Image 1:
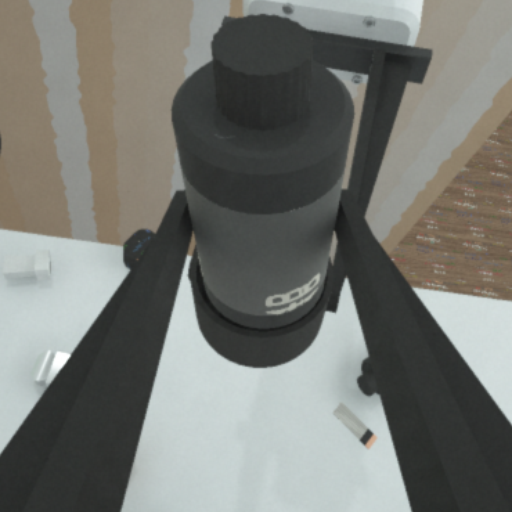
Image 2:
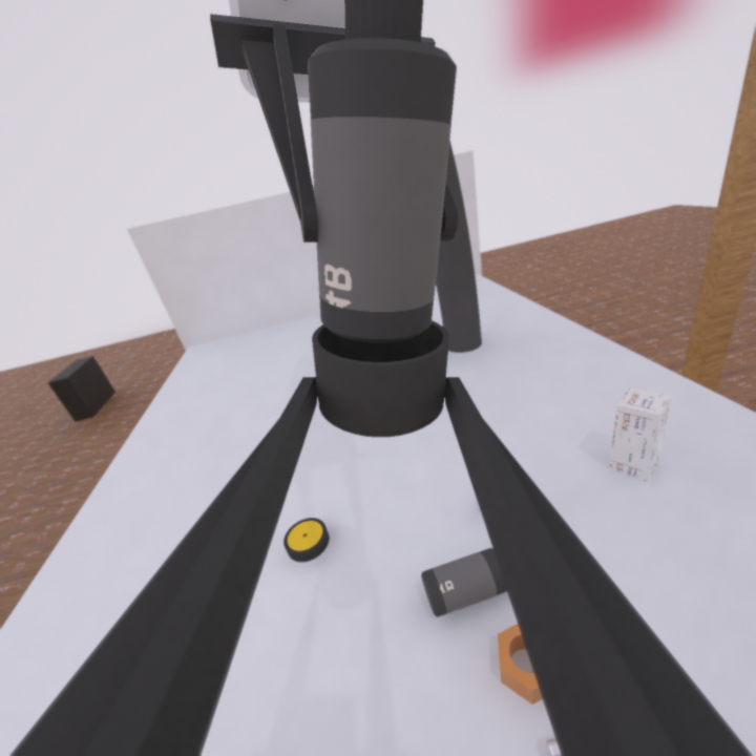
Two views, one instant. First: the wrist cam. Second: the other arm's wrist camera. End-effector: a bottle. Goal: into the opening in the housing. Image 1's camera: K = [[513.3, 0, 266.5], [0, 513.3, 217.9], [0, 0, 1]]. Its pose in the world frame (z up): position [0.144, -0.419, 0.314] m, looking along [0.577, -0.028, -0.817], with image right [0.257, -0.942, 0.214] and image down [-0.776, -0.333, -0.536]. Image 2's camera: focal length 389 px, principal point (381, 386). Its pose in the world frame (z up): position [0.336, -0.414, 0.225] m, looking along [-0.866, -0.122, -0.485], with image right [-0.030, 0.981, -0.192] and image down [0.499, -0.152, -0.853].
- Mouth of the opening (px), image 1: (262, 269)
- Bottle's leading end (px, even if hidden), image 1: (264, 275)
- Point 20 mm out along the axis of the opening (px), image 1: (264, 232)
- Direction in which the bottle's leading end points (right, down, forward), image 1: [0.00, 0.60, 0.80]
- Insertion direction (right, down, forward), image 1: [-0.04, 0.59, 0.81]
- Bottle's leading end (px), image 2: (376, 323)
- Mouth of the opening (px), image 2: (380, 334)
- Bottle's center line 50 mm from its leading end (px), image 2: (380, 138)
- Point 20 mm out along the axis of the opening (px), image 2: (379, 270)
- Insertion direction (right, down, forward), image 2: [0.01, 0.87, 0.50]
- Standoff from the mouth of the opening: 2.5 mm
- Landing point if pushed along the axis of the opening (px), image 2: (376, 330)
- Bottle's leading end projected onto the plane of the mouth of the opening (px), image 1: (263, 280)

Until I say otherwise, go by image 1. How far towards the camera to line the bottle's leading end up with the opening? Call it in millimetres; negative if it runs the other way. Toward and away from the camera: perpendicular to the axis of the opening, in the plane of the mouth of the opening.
-3.4

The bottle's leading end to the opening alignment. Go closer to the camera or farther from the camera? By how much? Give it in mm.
Farther, 3.4 mm

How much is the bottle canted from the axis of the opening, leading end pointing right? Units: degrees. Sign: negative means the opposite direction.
+2

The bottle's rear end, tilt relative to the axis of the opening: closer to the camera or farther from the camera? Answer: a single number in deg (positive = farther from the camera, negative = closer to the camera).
0

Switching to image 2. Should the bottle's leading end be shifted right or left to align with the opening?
Right

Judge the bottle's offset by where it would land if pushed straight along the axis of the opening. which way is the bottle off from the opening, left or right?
left
